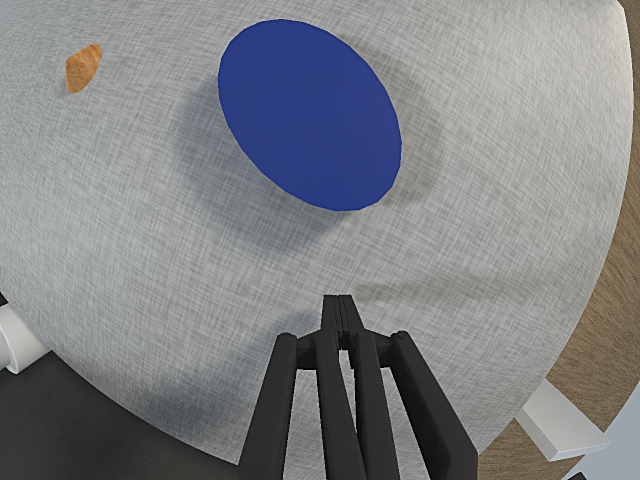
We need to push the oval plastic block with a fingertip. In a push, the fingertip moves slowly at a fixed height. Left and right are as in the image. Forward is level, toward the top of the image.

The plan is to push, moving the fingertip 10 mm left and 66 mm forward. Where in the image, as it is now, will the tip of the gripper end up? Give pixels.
[319, 178]

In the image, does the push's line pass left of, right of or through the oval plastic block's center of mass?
Through it

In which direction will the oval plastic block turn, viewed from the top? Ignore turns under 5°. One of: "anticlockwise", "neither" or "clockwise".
neither

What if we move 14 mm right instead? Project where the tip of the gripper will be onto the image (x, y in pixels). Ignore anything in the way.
[362, 303]

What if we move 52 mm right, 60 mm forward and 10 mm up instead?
[442, 192]

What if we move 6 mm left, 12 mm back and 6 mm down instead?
[325, 317]
